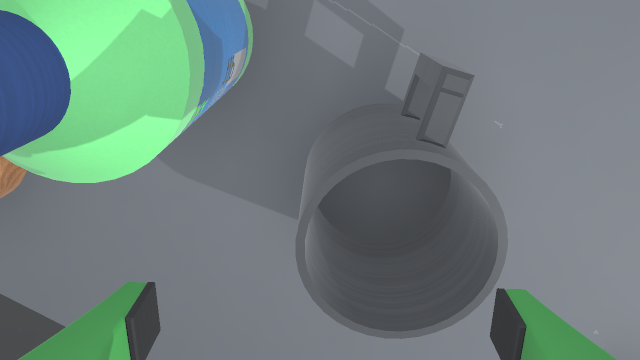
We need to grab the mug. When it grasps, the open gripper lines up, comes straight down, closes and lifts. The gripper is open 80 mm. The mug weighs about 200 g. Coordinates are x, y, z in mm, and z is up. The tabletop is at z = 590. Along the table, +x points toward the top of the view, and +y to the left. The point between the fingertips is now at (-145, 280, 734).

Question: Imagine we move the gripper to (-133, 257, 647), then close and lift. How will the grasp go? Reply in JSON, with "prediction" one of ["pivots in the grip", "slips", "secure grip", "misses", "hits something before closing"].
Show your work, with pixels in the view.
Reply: Open fingertips: (284, 153) and (487, 155)
Their height above the table: 57 mm
Way in: clear.
The fingers overlap it by 24 mm from their tips.
Width at the pads: 58 mm
Once gripped, the pads press on it head-on.
Weight: about 200 g
Center of mass: (391, 191), 25 mm horizontally from the middle of where it's gripped
The pads can hold that.
Answer: {"prediction": "secure grip"}
